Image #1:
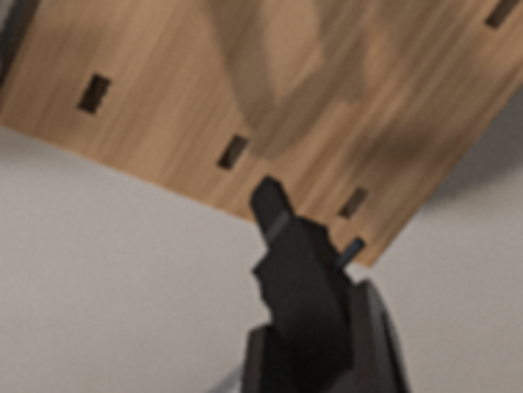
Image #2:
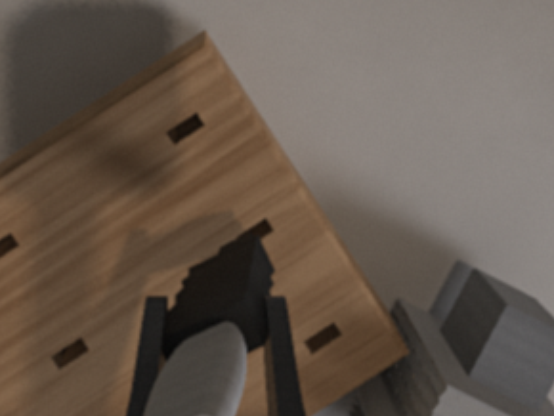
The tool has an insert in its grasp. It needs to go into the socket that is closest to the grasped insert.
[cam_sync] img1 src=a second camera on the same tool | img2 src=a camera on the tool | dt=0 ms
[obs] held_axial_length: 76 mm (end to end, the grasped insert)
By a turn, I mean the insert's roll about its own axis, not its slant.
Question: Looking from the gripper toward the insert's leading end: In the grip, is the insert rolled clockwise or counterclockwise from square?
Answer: counterclockwise
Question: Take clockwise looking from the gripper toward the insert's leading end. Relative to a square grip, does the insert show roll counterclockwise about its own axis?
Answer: yes
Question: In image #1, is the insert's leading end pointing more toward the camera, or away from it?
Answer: away
